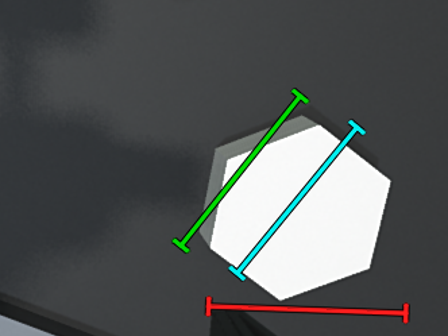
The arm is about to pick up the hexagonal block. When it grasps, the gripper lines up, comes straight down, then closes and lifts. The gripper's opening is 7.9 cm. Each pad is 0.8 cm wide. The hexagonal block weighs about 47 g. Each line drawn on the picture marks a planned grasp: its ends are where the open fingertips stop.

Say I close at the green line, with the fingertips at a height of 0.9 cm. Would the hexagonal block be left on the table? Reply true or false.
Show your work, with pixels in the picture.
Open fingertips: (180, 245) and (300, 96)
Way in: clear.
The fingers overlap it by 0.4 cm from their tips.
They meet a corner or a slope.
That's too steep for friction to hold.
Answer: true
